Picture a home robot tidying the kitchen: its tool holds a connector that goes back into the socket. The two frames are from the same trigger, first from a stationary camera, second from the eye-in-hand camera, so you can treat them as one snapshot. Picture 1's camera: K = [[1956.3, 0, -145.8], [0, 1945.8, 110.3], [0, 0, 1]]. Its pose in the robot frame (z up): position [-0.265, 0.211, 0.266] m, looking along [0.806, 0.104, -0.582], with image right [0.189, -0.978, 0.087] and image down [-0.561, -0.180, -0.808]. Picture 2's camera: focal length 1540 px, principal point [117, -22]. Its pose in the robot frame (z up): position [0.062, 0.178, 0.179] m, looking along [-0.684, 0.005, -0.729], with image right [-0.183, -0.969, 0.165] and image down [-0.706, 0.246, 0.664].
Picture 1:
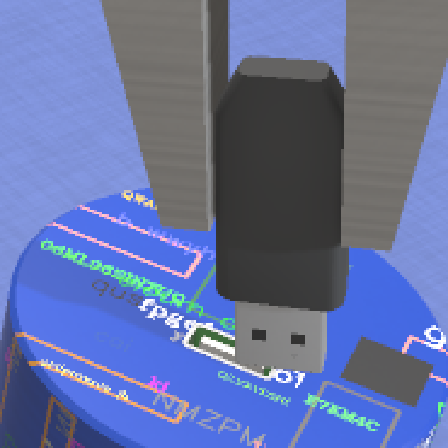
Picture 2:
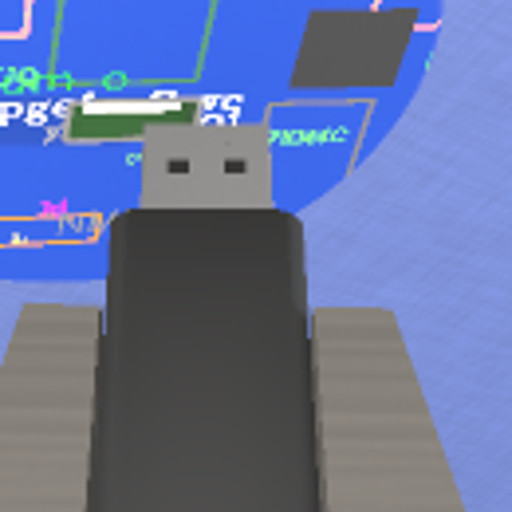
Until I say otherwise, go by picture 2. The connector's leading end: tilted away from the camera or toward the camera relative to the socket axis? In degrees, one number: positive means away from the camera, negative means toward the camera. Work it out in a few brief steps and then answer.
If it were straight, the connector would be seen about 50° from end-on
It's seen about 47° from end-on
Its back end leans 50 - 47 = 3° toward the camera, so its leading end points away from the camera
Final answer: 3
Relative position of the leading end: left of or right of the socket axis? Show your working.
Leading end at [206, 138], socket at [133, 119]
Gap along the axis ≈ 2.3 mm
Pushed straight in, it lands at [201, 120]
Its miss has a component of 66.3 px right
Scale that way ≈ 10.32 px/mm
Offset = 66.3 / 10.32 = 6.4 mm
Final answer: Right
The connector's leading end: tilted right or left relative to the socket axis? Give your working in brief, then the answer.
Leading end at [206, 138]
30 mm back along its center line: [206, 407]
If it were straight, that would be at [281, 407]
The difference has a component of 73.1 px left
At about 12.2 px/mm, that's 73.1 / 12.2 = 6.0 mm
Its back end leans asin(6.0 / 30) = 12° that way, so its leading end points right
Final answer: Right
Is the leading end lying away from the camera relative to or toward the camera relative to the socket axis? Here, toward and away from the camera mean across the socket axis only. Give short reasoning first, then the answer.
Picture 2: leading end at [206, 138], socket at [133, 119]
Picture 1: leading end at [280, 359], socket at [232, 350]
Let g be the gap along the axis, d the offset away from picture 2's camera, and s the offset to the right in picture 2
s ≈ 6.4 mm
In picture 2 it looks 3.3 mm out along the axis: 0.75 g + 0.66 d - 0.02 s = 3.3
In picture 1 it looks 0.6 mm out along the axis: 0.76 g - 0.64 d + 0.09 s = 0.6
Solving: g = 2.3 mm, d = 2.6 mm
Final answer: Away
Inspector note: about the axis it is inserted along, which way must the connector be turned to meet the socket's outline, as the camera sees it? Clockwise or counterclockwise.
clockwise
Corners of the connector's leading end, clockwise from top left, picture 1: [240, 344], [326, 355], [321, 375], [234, 364]
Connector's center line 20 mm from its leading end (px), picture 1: [282, 242]
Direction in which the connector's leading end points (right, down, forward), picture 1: [0.10, 0.86, 0.50]
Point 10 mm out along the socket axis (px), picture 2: [151, 199]
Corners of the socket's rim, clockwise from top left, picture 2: [73, 104], [198, 101], [190, 134], [68, 138]
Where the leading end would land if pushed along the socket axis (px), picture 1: [277, 371]
